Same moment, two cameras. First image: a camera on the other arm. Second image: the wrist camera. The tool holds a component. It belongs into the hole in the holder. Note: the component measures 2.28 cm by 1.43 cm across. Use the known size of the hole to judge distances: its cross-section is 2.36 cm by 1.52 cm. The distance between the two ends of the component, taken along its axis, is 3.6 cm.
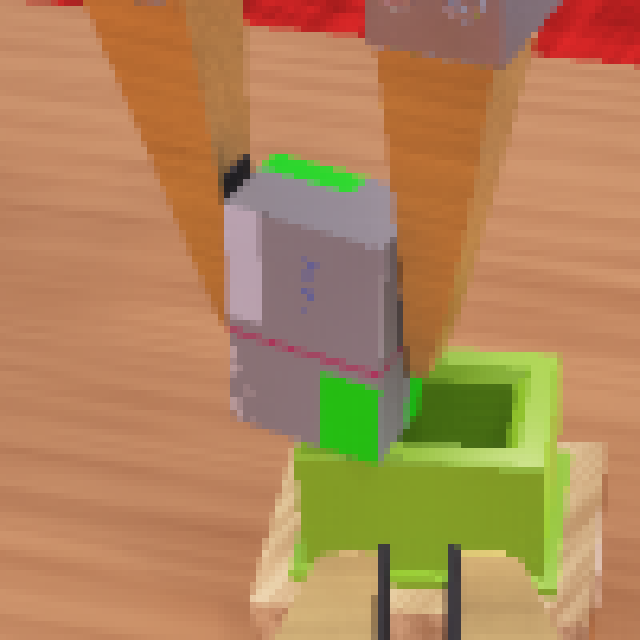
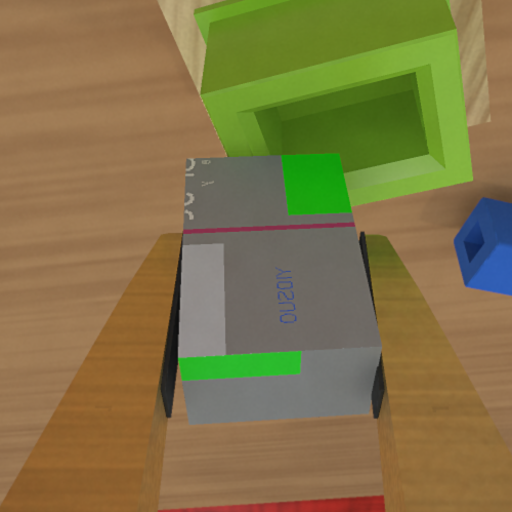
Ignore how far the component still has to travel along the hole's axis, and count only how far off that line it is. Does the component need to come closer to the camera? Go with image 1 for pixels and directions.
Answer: No.
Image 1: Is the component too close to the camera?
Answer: Yes.
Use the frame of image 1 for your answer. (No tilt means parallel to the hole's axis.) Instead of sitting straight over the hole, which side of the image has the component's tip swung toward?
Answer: Left
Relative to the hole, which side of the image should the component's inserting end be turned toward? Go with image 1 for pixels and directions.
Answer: Right
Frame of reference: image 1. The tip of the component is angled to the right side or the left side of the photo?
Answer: It is angled to the left side.
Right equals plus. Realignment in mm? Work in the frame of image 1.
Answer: 15.0 mm
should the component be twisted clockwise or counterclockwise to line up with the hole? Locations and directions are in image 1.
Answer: counterclockwise
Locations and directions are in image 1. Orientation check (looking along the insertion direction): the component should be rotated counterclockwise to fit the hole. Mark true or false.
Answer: True
